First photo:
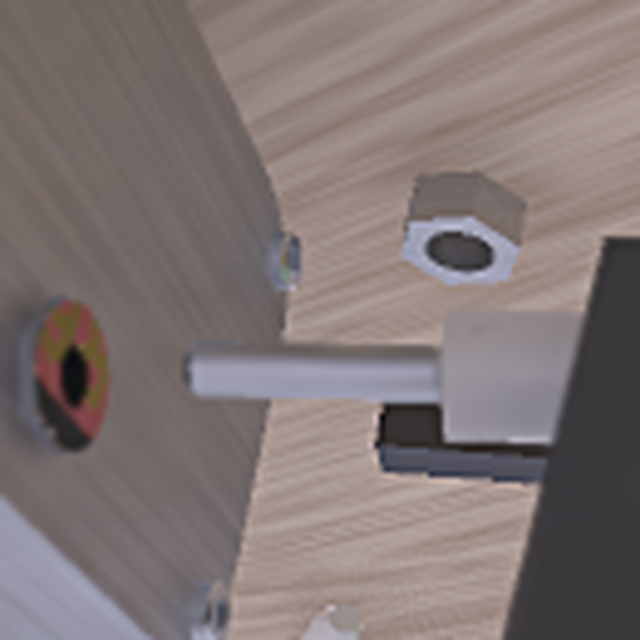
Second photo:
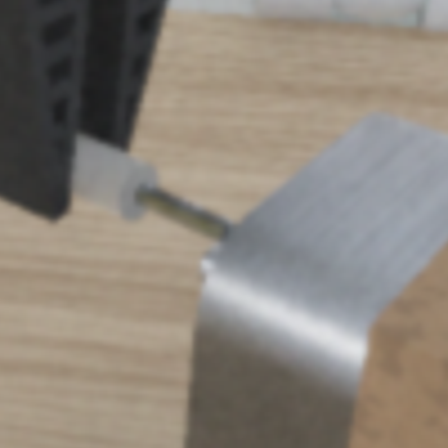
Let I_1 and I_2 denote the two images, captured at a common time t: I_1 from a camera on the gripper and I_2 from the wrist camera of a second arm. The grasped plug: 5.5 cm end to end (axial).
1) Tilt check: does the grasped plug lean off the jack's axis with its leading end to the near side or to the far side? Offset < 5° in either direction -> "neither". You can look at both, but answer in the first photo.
near side
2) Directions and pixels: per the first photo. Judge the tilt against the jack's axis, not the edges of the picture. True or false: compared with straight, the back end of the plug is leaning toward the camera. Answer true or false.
false
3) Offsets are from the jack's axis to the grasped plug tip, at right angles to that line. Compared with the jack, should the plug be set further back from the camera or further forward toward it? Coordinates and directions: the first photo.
Further forward
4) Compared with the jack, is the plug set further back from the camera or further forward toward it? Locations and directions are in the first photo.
Further back
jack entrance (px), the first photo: [74, 376]
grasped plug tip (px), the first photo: [189, 367]
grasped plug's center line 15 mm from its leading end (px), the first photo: [405, 373]
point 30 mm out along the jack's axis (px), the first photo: [509, 389]
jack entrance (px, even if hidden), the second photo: [264, 246]
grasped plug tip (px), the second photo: [232, 235]
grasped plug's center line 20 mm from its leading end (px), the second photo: [130, 188]
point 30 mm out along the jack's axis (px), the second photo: [93, 171]
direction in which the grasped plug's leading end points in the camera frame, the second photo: [0.67, 0.26, -0.69]
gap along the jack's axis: 6.5 mm
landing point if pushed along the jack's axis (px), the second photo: [272, 252]
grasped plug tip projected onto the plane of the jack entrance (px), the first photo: [98, 365]
